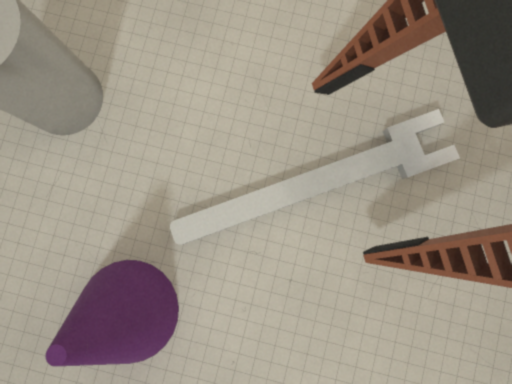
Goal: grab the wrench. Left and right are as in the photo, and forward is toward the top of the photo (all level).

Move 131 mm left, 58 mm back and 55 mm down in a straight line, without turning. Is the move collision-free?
No.
